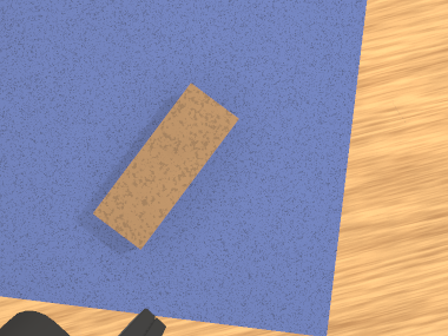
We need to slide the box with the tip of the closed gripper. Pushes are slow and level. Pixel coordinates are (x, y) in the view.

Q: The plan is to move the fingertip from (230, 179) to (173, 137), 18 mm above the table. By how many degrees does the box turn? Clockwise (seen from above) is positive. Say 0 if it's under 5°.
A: -29

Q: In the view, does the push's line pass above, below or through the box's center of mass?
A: Above it

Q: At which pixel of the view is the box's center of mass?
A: (167, 166)

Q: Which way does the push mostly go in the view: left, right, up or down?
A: left
